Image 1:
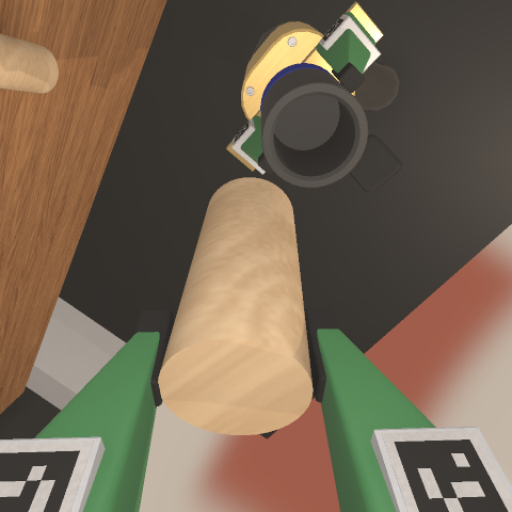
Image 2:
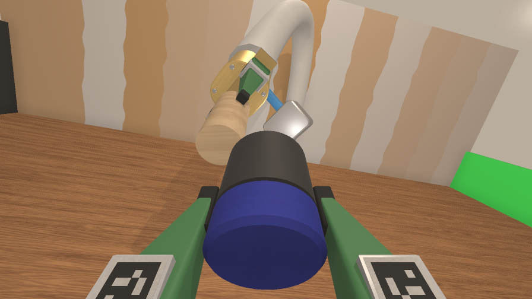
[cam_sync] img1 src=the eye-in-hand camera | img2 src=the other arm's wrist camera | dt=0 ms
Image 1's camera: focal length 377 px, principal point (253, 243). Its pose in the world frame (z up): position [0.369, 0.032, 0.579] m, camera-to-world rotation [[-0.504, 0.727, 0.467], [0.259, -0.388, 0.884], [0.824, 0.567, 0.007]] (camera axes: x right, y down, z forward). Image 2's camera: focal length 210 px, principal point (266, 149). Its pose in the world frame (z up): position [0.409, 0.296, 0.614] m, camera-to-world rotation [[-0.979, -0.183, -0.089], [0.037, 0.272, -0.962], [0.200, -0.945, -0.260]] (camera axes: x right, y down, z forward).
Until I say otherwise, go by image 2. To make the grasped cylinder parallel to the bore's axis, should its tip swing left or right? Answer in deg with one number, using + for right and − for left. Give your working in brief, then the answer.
Tip at (219, 146)
50 mm back along its center line: (229, 116)
If it were straight, that would be at (231, 116)
The difference has a component of 1.5 px left
At about 1.16 px/mm, that's 1.5 / 1.16 = 1.3 mm
Its tail end leans asin(1.3 / 50) = 1° that way, so its tip points right
So: -1

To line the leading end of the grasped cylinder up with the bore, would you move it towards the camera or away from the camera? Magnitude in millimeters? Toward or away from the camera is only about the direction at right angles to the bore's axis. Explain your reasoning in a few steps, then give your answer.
Image 2: tip at (219, 146), bore at (267, 164)
Image 1: tip at (250, 217), bore at (314, 139)
Let g be the gap along the axis, d the offset away from image 2's camera, and s the offset to the right in image 2
s ≈ -30.6 mm
In image 2 it looks 11.2 mm out along the axis: 0.6 g - 0.78 d - 0.18 s = 11.2
In image 1 it looks -32.2 mm across the axis (right is positive): -0.57 d + 0.82 s = -32.2
Solving: g = 25.7 mm, d = 12.5 mm
So: 12.5 mm towards

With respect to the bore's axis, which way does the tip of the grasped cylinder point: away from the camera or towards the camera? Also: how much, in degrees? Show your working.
Tip at (219, 146)
50 mm back along its center line: (229, 116)
If it were straight, that would be at (231, 116)
The difference has a component of 1.0 px away from the camera
At about 1.04 px/mm, that's 1.0 / 1.04 = 1.0 mm
Its tail end leans asin(1.0 / 50) = 1° that way, so its tip points towards the camera
So: 1 degree towards
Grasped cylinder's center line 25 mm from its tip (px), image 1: (246, 256)
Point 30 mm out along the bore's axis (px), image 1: (326, 167)
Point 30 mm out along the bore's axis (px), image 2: (268, 137)
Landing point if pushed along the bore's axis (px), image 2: (209, 170)
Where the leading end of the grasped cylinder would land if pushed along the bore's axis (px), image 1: (251, 188)

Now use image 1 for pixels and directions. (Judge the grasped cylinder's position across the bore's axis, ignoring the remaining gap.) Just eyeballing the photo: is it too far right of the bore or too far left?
It's too far left.

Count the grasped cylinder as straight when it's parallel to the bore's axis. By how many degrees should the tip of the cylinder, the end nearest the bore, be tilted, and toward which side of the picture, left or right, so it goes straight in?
2° to the left

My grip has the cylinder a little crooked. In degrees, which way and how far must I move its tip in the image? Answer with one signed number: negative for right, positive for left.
2°
